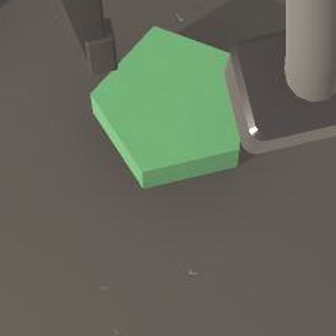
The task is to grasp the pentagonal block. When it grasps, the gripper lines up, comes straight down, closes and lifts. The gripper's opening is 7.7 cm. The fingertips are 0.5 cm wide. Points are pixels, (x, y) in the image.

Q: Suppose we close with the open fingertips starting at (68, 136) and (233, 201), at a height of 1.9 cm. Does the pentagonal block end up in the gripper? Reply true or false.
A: false
